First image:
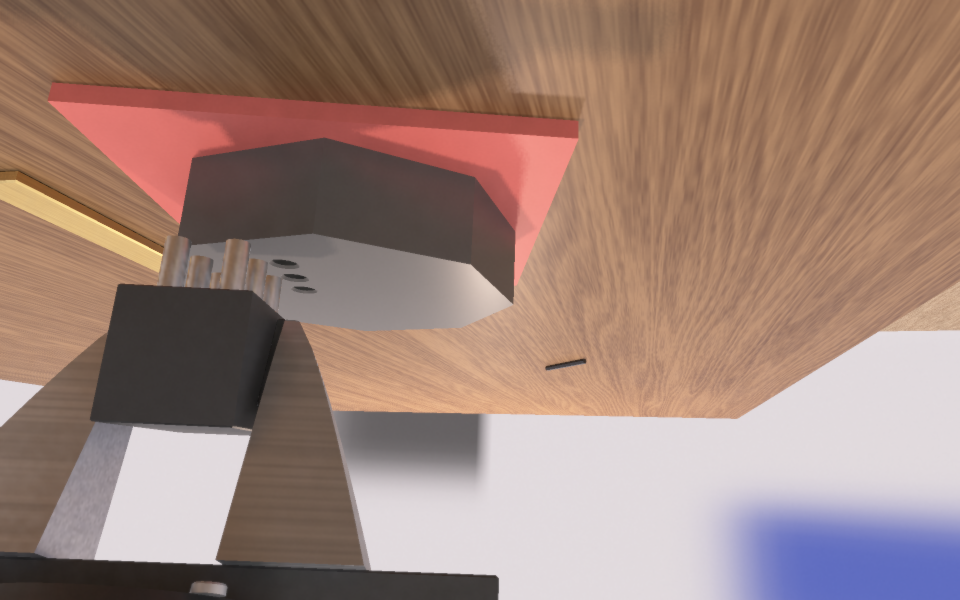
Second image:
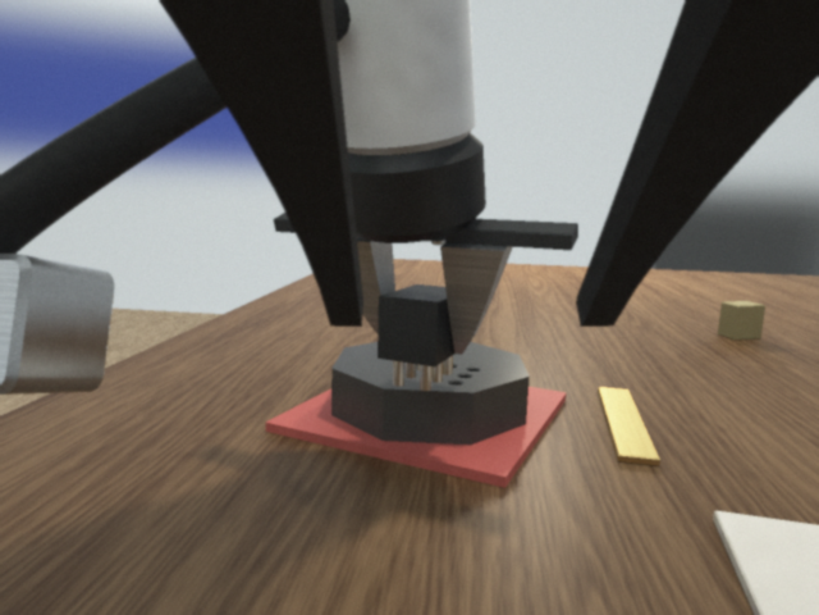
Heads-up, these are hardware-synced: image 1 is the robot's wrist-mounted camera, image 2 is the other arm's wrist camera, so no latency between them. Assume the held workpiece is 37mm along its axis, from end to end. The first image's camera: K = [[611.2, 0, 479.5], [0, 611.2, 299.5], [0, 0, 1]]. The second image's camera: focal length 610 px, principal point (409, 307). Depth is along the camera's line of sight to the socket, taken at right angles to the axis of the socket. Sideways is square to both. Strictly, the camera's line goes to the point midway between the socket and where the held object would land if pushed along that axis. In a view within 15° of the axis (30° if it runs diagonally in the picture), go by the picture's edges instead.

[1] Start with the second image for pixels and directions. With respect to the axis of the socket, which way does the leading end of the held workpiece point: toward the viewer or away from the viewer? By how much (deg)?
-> 0°
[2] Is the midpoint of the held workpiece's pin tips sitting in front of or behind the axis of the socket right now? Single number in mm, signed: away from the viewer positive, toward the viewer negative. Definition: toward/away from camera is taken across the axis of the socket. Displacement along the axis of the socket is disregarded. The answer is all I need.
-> -31.4
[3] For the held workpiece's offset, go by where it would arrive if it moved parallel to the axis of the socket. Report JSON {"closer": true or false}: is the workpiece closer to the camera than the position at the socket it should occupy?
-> {"closer": true}
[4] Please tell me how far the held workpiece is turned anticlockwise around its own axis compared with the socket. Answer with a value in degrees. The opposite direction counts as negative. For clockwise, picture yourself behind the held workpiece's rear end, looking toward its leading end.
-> 1
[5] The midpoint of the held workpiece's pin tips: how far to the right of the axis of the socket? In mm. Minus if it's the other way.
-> -13.0
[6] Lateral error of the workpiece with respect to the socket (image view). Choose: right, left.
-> Left
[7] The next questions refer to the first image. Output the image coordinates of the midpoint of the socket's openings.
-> (273, 276)
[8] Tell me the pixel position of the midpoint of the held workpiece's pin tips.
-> (229, 260)
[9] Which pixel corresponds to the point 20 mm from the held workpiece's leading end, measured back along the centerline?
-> (215, 349)
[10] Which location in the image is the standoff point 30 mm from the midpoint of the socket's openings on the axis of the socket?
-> (258, 384)
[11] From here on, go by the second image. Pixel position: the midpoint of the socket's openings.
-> (452, 373)
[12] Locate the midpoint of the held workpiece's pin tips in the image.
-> (423, 378)
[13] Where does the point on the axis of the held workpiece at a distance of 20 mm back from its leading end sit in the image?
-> (425, 332)
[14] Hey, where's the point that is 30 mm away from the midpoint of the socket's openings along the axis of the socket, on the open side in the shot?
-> (455, 311)
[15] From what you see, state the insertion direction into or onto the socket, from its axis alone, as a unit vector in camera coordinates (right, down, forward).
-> [-0.03, 0.98, 0.19]
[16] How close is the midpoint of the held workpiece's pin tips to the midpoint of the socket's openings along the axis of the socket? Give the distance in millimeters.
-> 6.8 mm
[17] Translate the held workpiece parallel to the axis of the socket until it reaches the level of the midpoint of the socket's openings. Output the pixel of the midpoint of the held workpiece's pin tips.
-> (423, 394)
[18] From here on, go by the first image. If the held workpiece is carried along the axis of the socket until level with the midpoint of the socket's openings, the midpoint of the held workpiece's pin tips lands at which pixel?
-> (234, 231)
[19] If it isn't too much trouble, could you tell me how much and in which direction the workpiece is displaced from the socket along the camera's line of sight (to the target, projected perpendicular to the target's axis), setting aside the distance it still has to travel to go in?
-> 32.3 mm toward the camera
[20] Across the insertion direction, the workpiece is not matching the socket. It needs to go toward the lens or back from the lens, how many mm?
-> Back from the lens, 32.3 mm.
